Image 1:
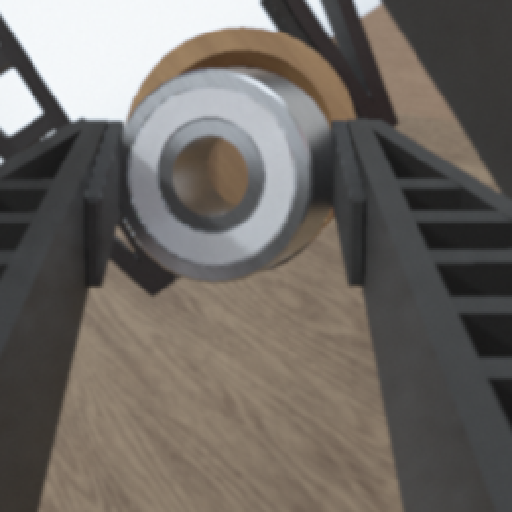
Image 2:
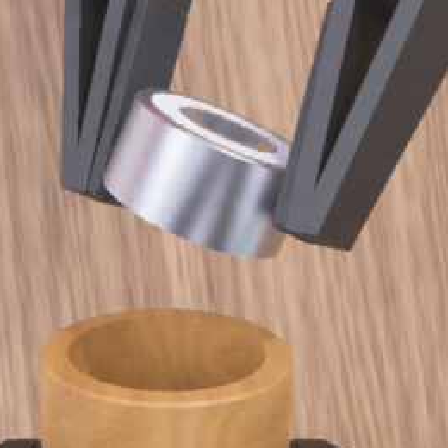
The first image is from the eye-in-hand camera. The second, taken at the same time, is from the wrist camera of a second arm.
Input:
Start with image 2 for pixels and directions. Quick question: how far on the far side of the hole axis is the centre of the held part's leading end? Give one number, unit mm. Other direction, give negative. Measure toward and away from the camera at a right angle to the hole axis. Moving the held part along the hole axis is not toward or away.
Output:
4.1
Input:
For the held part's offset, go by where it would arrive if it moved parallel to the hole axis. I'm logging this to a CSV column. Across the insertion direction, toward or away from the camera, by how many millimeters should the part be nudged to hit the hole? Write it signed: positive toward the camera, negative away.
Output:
4.1
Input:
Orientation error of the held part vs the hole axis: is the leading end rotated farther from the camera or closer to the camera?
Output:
farther
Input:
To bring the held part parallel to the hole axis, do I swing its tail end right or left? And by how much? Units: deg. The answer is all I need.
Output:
left, 22°
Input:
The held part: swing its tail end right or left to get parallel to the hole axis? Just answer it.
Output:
left
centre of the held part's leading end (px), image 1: (242, 167)
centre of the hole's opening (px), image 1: (241, 141)
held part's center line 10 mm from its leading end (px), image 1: (211, 175)
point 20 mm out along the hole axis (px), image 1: (241, 116)
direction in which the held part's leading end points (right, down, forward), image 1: [0.30, 0.08, 0.95]
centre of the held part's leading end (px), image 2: (192, 212)
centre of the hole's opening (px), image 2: (167, 350)
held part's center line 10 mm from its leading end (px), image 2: (227, 132)
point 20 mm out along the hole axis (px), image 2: (169, 180)
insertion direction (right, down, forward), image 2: [-0.01, 0.95, 0.32]
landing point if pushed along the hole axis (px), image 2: (189, 337)
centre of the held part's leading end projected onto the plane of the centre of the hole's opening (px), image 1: (242, 181)
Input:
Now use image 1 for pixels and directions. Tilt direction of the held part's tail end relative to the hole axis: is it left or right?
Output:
left
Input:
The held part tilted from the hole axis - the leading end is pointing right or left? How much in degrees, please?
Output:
right, 19°
